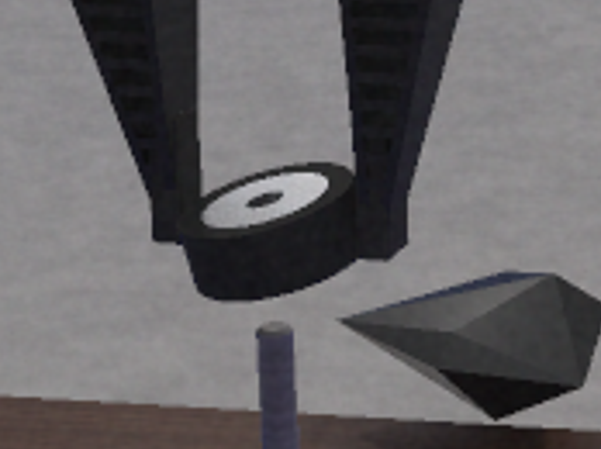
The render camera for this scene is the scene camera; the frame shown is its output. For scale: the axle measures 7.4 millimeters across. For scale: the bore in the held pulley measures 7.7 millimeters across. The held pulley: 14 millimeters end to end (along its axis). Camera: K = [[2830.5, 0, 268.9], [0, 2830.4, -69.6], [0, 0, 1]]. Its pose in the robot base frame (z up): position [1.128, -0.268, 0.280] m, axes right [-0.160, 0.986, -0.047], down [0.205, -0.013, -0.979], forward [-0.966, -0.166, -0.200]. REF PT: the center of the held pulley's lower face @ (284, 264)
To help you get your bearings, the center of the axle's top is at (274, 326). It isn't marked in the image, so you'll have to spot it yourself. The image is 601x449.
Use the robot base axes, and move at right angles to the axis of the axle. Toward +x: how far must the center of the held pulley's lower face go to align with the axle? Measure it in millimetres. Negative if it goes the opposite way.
-3.3

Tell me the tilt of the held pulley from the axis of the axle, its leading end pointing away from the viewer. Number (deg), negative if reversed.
2

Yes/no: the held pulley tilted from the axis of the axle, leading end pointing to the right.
yes

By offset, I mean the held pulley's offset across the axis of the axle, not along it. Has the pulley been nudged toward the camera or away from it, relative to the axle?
Toward it

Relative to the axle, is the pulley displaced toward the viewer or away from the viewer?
Toward the viewer

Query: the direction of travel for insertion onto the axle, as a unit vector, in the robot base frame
[0.00, 0.00, -1.00]

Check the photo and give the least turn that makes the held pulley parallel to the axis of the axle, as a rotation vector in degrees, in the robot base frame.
[-13, -4, 0]
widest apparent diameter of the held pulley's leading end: 182 px
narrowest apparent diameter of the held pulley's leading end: 61 px
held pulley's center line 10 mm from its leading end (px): (269, 217)
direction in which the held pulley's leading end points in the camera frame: [0.28, 0.94, 0.22]
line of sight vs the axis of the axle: 71°

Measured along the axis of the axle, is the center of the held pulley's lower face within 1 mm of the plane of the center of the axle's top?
no
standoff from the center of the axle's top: 13.9 mm
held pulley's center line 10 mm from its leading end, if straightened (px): (281, 214)
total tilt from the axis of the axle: 13°
